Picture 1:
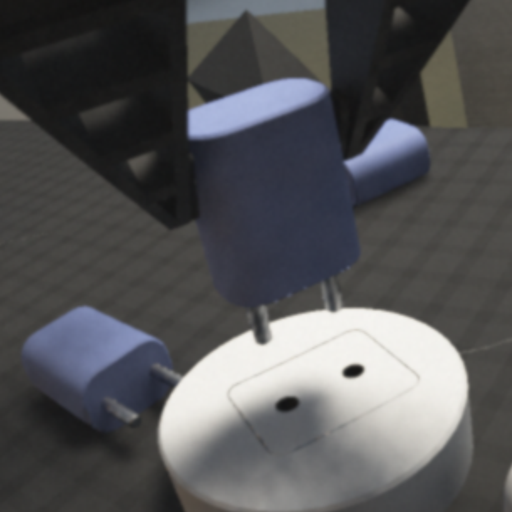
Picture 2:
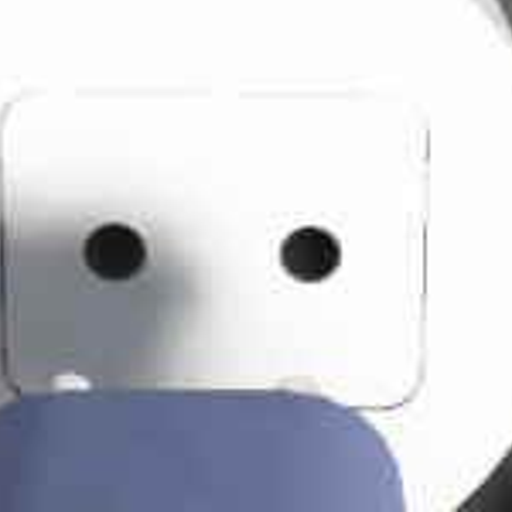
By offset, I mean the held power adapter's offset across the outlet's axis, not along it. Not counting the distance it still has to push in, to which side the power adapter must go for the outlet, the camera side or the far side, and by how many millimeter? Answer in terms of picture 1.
To the far side, 1.2 mm.

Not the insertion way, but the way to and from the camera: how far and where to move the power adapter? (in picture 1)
1.2 mm farther from the camera

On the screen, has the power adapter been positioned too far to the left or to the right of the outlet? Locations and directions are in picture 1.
It has been positioned too far to the left.
